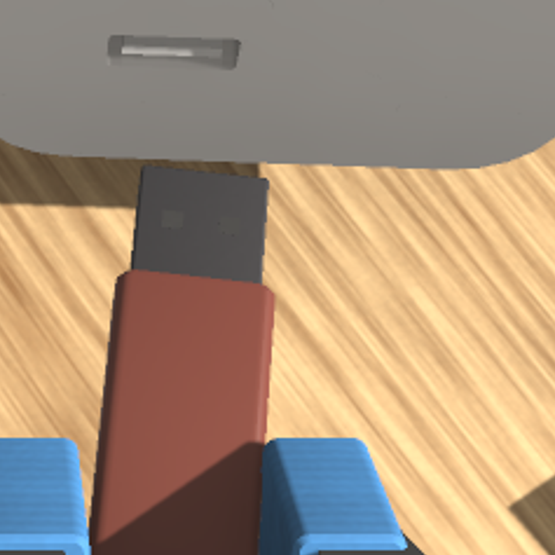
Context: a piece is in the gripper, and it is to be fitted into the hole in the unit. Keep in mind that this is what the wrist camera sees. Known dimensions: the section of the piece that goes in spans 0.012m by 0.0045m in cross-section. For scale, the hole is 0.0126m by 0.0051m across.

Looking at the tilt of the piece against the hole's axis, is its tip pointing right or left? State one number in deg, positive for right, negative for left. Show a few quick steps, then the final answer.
Tip at (203, 182)
30 mm back along its center line: (177, 473)
If it were straight, that would be at (207, 473)
The difference has a component of 29.6 px left
At about 11.44 px/mm, that's 29.6 / 11.44 = 2.6 mm
Its rear end leans asin(2.6 / 30) = 5° that way, so its tip points right
=> +5
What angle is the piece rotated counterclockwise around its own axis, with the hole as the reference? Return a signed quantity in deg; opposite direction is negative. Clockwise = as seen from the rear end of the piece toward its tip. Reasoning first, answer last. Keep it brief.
Across its tip, its midline runs from (140, 175) to (266, 189)
Matched to the hole, that would run from (140, 175) to (266, 189)
So it's rolled about 0°
=> 0
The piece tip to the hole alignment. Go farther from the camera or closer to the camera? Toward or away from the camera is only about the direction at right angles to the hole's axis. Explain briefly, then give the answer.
Tip at (203, 182), hole at (172, 52)
Gap along the axis ≈ 12.3 mm
Pushed straight in, it lands at (201, 75)
Its miss has a component of 23.0 px farther from the camera
Scale that way ≈ 5.99 px/mm
Offset = 23.0 / 5.99 = 3.8 mm
=> Closer
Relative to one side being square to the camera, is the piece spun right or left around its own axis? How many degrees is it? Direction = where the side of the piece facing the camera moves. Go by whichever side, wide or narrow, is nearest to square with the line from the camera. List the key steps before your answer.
Across its tip, its midline runs from (140, 175) to (266, 189)
Square to the camera, that would run from (139, 177) to (267, 187)
So it's rolled about 3° right
=> Right, 3°
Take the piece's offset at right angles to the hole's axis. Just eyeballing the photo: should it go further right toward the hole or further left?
It should go further left.
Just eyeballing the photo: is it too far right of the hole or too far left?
It's too far right.
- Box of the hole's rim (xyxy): [105, 34, 241, 70]
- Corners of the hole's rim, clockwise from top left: (109, 34), (241, 39), (235, 70), (105, 65)
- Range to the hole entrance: 20.0 cm
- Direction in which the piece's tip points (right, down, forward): [0.13, -0.89, 0.45]
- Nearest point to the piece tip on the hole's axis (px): (173, 161)
